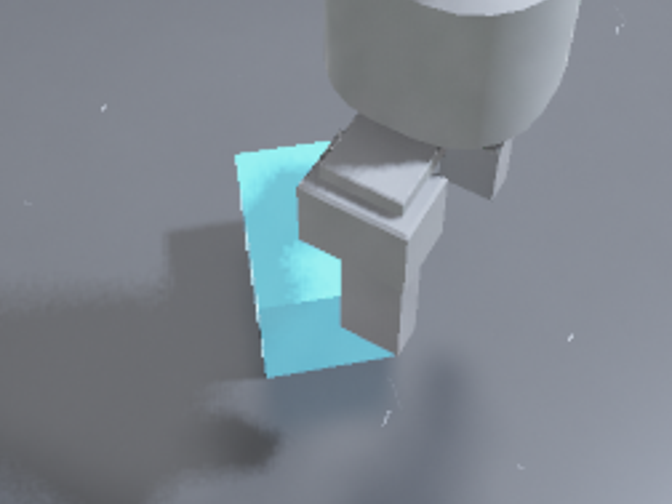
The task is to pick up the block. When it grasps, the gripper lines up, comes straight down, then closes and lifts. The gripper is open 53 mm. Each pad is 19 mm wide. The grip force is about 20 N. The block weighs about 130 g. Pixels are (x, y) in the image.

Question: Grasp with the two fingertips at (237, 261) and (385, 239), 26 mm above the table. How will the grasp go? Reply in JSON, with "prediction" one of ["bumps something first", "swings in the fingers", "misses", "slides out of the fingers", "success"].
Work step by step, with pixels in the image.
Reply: Way in: clear.
The fingers overlap it by 22 mm from their tips.
Width at the pads: 45 mm
Once gripped, the pads press on it head-on.
Weight: about 130 g
Center of mass: (315, 255), 1 mm horizontally from the middle of where it's gripped
The pads can hold that.
Answer: {"prediction": "success"}
